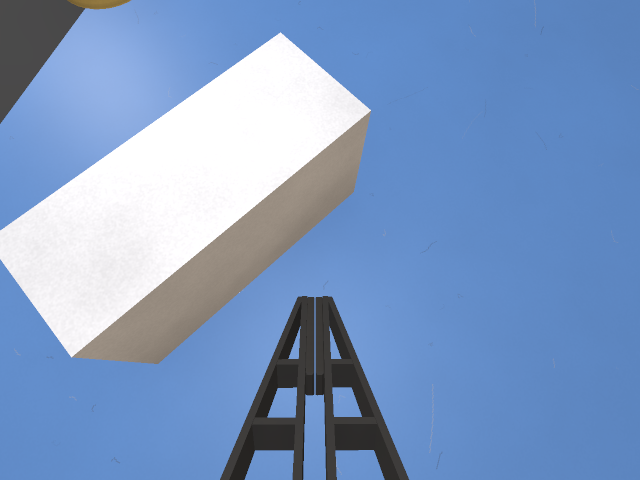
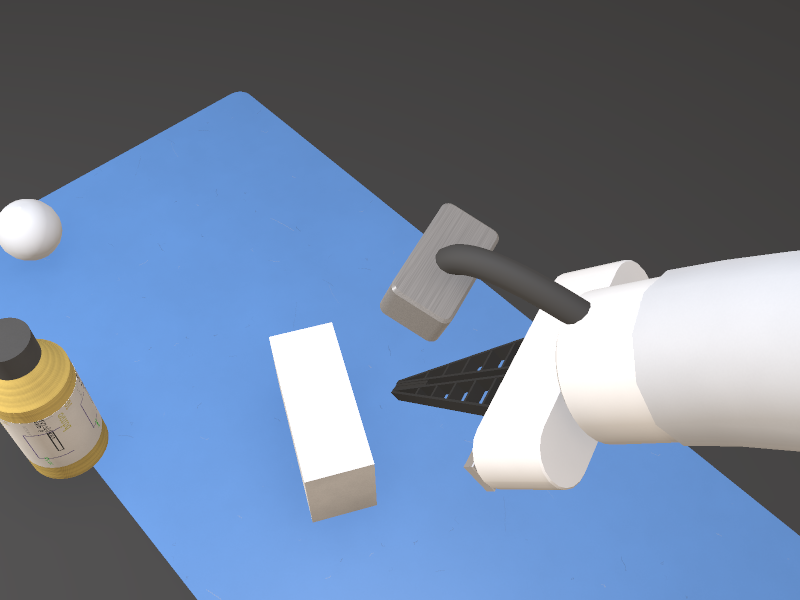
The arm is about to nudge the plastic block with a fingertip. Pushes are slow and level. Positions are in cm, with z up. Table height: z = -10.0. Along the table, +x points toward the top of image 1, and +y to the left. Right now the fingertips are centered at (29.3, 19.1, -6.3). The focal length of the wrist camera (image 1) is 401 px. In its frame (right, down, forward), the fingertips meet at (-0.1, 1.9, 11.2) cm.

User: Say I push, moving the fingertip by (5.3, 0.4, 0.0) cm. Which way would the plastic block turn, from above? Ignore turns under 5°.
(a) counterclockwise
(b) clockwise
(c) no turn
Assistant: a

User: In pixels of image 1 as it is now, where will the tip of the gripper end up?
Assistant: (303, 140)

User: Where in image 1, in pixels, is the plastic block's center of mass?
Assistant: (214, 210)

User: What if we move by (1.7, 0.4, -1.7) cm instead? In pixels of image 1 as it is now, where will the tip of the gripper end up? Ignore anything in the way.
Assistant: (304, 264)
